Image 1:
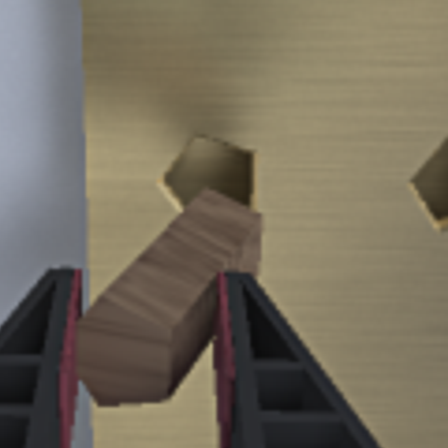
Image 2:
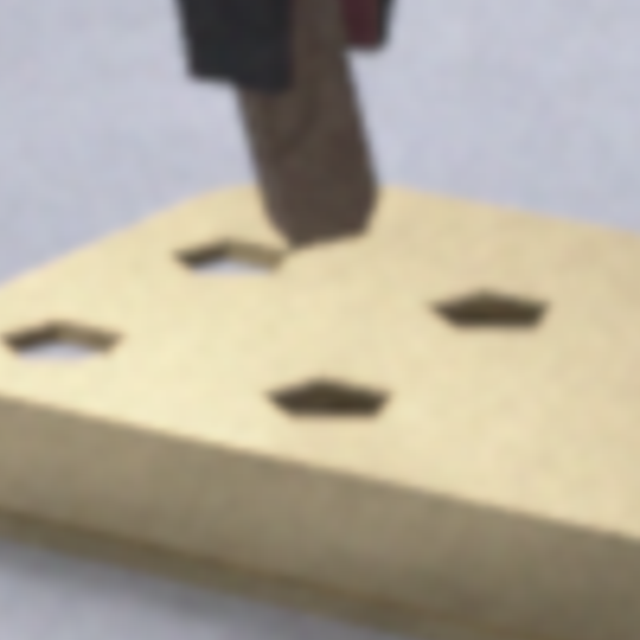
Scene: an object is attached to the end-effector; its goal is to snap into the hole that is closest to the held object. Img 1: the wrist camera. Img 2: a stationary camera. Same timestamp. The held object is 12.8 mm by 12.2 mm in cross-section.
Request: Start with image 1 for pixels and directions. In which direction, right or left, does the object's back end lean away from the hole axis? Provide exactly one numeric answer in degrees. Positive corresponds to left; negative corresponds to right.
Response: 19.4

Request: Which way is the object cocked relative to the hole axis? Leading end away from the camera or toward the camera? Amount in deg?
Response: away, 5.0°

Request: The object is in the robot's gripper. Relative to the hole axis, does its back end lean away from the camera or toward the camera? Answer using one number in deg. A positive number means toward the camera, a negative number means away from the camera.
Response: 5.0

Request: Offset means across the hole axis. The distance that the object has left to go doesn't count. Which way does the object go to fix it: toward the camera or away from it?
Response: Away from the camera, 0.9 mm.

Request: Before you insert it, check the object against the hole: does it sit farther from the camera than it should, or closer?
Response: Closer
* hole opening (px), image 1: (212, 183)
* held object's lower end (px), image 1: (219, 238)
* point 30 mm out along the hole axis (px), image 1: (222, 278)
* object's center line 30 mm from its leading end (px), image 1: (132, 340)
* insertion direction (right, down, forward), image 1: [0.09, -0.43, 0.90]
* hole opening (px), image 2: (329, 399)
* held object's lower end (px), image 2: (325, 217)
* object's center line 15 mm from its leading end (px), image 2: (297, 100)
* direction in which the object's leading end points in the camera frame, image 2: [0.21, 0.78, 0.60]
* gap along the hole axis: 20.6 mm
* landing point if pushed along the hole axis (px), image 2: (322, 398)
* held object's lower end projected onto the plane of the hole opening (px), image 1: (212, 177)

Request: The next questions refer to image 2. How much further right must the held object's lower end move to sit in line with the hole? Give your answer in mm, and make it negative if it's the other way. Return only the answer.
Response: 0.7
